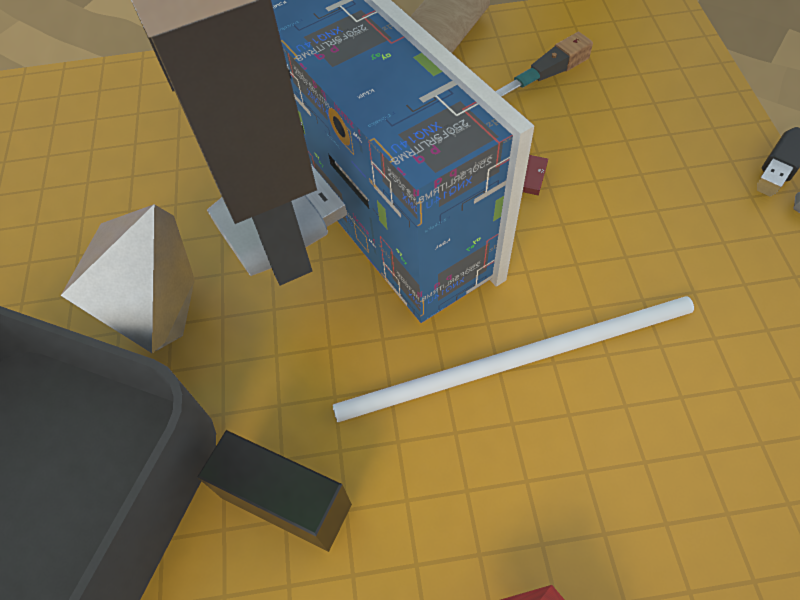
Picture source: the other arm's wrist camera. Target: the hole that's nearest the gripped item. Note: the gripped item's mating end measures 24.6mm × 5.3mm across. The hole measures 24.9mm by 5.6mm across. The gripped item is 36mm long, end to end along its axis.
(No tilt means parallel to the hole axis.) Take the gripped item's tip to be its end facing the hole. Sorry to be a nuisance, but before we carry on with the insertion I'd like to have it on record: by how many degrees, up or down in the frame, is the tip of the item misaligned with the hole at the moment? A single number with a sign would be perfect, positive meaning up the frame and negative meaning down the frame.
+2°
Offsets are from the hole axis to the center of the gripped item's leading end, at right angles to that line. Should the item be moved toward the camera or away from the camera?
away from the camera
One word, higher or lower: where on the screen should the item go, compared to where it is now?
lower
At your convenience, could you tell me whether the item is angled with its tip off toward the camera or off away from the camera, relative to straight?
Toward
